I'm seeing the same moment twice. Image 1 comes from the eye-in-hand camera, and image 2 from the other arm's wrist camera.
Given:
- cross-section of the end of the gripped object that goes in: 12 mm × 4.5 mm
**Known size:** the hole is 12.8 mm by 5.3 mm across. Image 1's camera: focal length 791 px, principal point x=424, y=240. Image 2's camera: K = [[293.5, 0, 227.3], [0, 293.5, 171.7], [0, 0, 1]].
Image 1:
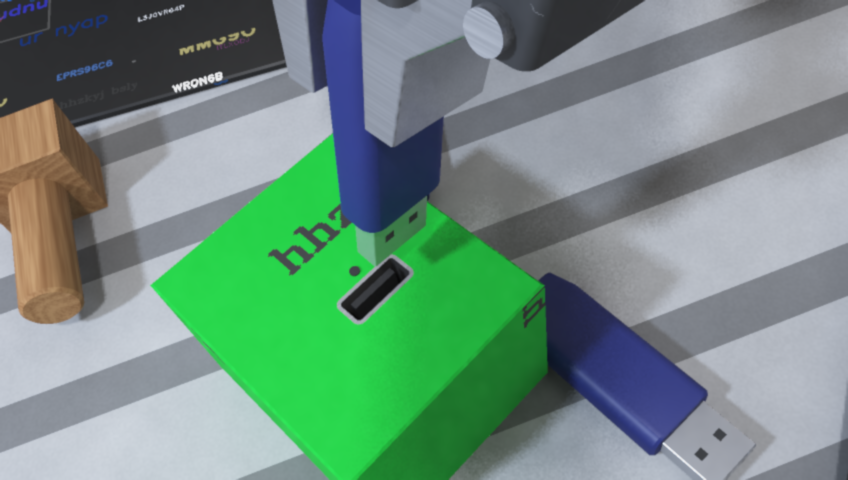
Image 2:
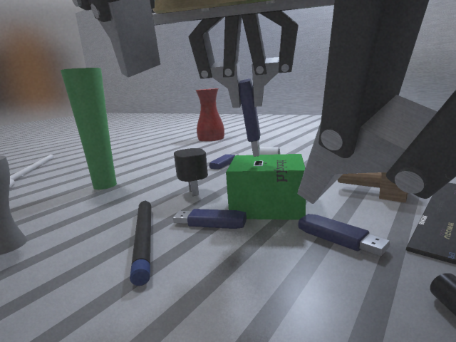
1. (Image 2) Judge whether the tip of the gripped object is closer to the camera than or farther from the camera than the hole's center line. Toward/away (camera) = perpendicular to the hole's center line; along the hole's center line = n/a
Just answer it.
Closer
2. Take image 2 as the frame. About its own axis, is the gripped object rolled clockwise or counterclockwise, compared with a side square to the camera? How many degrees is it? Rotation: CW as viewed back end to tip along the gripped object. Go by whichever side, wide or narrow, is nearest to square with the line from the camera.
Unclear from this view: somewhere between 29° clockwise and 0°. I'd look again from closer, or from another side.
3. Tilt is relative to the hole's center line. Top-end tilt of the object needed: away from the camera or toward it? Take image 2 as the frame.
The top end needs tilting 7° away from the camera.
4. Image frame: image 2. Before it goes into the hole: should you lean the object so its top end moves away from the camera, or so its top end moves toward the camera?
away
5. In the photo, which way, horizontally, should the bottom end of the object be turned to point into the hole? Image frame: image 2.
Left
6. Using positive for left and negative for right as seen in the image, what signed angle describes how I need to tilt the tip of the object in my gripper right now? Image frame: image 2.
7°
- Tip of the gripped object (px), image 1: x=392, y=238
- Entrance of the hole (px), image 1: x=375, y=288
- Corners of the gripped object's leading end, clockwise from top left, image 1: x=356, y=251, x=408, y=210, x=426, y=225, x=375, y=268
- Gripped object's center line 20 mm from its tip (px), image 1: x=390, y=161
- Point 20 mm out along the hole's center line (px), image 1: x=350, y=225
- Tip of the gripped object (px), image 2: x=256, y=153
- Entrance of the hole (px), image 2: x=258, y=163
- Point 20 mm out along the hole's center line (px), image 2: x=257, y=137
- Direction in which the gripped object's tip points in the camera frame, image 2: [0.19, 0.90, 0.40]
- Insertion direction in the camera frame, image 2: [0.07, 0.95, 0.30]
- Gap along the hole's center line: 9.3 mm
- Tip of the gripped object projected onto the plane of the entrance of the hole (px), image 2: x=257, y=165
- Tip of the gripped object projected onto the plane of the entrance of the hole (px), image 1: x=401, y=267
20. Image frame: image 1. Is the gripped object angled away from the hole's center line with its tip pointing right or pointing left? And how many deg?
Left, 9°
